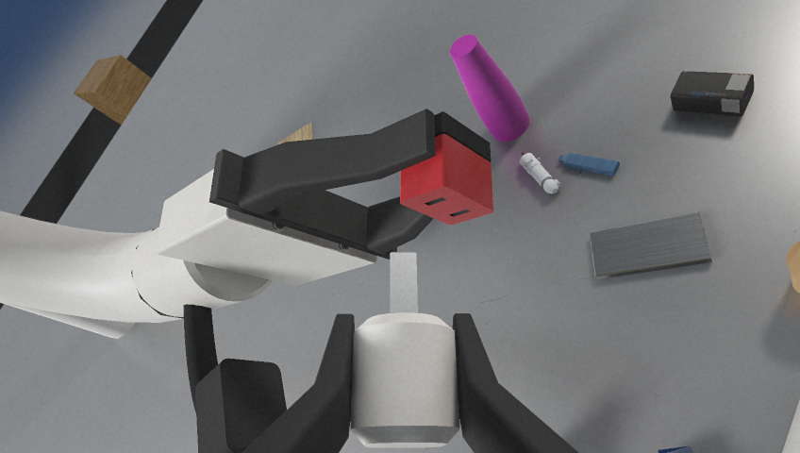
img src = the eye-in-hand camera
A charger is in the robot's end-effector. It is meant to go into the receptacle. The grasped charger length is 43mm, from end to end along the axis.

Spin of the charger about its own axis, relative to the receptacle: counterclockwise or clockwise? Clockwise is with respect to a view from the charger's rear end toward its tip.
clockwise
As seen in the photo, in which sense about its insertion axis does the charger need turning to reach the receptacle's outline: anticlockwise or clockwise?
anticlockwise
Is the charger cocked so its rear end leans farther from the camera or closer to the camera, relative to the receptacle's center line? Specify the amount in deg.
closer, 5 deg
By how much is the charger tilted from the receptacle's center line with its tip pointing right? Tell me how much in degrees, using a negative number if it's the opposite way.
-2
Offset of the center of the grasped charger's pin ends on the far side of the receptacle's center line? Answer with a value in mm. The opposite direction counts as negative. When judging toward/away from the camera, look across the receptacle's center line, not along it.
-27.1
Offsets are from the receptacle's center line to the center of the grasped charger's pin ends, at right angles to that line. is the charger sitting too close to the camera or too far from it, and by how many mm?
too close to the camera, 27.1 mm
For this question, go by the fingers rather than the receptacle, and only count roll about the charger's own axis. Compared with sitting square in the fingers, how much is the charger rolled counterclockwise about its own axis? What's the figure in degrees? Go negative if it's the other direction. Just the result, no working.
0
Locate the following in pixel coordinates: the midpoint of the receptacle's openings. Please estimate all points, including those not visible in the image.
[447, 207]
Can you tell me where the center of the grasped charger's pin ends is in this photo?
[402, 262]
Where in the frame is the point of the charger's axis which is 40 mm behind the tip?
[404, 432]
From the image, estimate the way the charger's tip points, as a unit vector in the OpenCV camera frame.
[-0.01, -0.90, 0.44]
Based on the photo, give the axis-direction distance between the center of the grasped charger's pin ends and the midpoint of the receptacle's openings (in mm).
26.4 mm
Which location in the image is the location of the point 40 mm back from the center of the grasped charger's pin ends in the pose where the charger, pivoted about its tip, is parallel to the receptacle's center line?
[400, 432]
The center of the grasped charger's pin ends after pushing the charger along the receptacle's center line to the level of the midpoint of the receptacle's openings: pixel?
[403, 169]
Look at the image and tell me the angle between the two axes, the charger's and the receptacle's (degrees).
6 deg
